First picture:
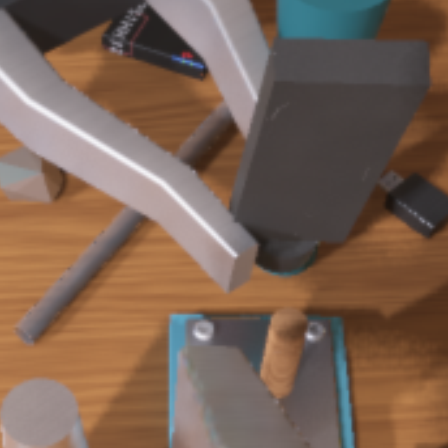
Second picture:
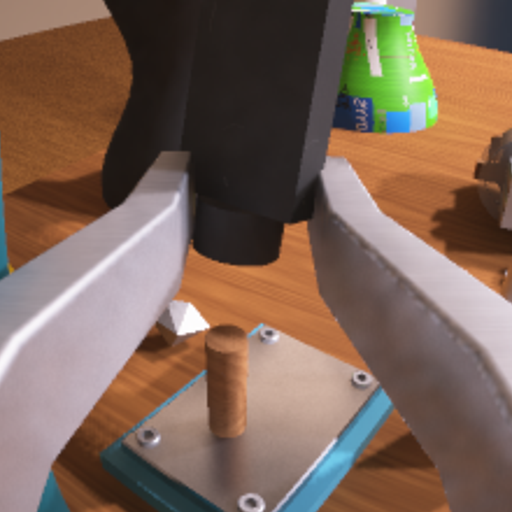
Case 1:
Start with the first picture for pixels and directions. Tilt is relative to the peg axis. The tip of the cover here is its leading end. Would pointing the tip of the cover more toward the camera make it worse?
No
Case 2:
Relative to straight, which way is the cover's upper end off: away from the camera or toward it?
Its upper end is off toward the camera.
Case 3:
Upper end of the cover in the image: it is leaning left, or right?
right
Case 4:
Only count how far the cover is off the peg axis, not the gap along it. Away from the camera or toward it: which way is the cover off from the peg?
away
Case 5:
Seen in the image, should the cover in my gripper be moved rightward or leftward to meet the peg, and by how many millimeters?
Rightward, 7.2 mm
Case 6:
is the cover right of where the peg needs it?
no
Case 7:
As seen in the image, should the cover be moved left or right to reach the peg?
Right
